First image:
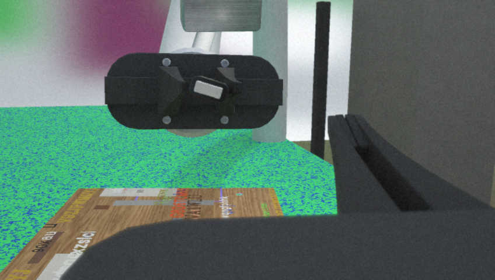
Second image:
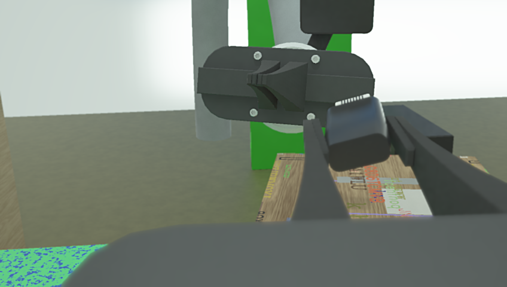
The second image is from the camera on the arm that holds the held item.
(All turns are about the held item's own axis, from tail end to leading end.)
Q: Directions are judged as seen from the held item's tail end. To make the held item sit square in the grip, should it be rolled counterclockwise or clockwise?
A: clockwise
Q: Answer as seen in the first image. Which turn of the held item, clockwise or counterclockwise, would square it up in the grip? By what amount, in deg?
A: 16° counterclockwise
